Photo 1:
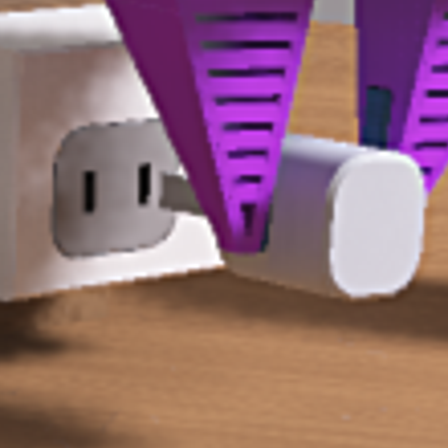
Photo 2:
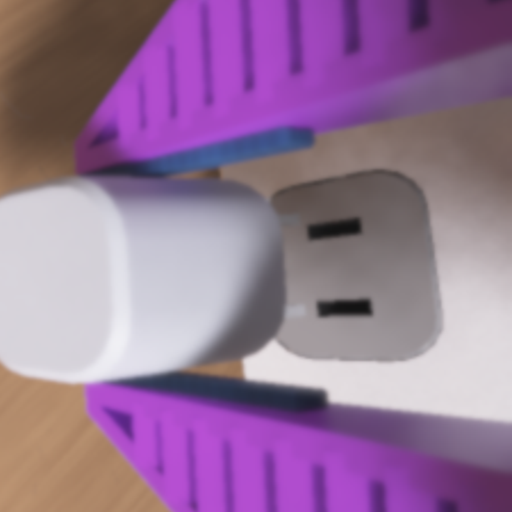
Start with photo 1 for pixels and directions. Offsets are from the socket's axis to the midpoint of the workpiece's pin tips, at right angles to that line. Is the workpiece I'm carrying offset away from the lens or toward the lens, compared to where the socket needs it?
It's offset toward the lens.
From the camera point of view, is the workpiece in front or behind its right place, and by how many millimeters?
In front, 1.6 mm
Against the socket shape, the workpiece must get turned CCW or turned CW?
CCW
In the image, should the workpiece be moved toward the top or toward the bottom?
Bottom
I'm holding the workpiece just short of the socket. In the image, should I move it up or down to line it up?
down
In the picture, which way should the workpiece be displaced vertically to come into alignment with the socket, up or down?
Down
